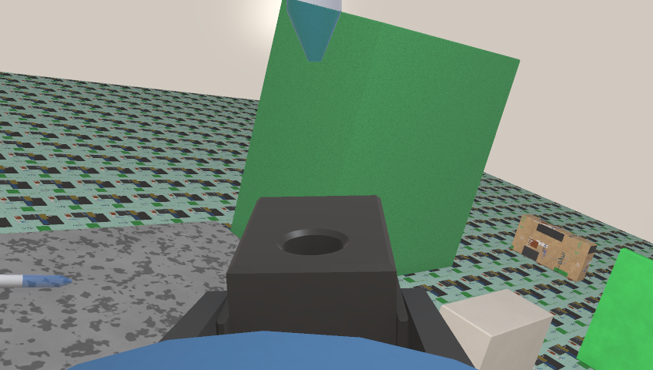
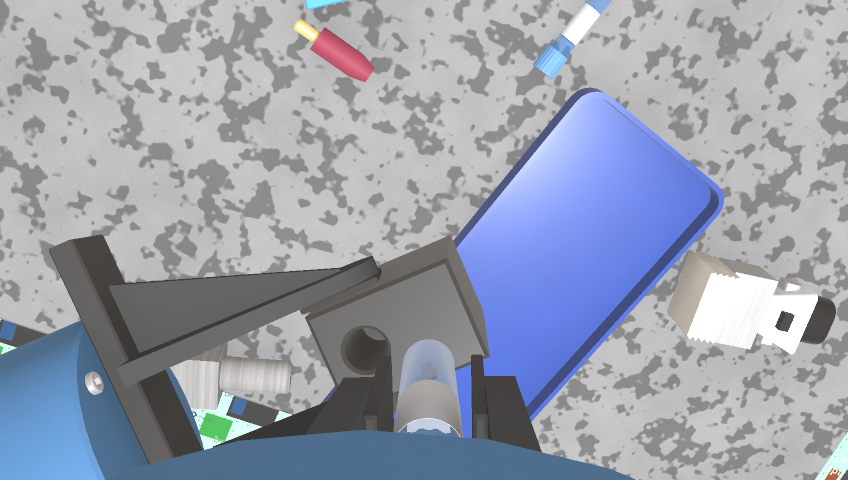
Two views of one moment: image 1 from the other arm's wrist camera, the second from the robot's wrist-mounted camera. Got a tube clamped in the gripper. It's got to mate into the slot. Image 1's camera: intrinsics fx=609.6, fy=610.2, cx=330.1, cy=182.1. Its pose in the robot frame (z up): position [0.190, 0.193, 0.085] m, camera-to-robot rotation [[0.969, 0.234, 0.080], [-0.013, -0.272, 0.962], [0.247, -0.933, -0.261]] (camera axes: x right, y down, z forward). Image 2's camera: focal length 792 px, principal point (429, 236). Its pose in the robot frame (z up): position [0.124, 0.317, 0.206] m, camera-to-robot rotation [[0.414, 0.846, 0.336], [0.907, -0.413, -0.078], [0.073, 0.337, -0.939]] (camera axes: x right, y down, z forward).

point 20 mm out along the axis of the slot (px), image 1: (308, 111)
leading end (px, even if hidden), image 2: (428, 353)
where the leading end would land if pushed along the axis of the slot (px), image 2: (433, 324)
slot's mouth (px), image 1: (312, 241)
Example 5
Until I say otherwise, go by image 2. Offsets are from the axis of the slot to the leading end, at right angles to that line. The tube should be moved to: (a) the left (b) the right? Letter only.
a
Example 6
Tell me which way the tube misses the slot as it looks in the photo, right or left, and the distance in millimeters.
Right, 14.8 millimeters
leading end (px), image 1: (314, 61)
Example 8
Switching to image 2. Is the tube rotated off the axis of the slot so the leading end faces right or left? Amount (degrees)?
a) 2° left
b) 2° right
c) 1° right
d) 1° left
a
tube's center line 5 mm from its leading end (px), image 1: (314, 30)
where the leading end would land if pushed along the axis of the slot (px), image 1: (318, 208)
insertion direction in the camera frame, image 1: [0.02, 0.96, 0.27]
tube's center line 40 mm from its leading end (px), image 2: (428, 425)
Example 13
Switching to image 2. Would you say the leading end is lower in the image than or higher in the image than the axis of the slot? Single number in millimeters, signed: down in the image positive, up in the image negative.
-5.9
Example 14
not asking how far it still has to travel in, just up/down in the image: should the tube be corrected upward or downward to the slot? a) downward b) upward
a
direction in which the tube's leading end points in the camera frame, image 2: [0.00, -0.10, 1.00]
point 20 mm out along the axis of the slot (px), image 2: (353, 375)
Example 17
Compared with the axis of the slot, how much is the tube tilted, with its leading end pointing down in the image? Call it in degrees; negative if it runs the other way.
0
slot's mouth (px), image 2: (365, 350)
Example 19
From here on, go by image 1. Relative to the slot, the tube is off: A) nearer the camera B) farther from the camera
B
